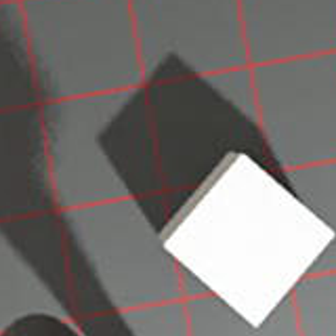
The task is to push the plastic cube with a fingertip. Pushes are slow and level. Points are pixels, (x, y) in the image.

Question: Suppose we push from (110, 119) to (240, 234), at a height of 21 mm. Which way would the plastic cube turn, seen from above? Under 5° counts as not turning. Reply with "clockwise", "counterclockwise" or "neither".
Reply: neither
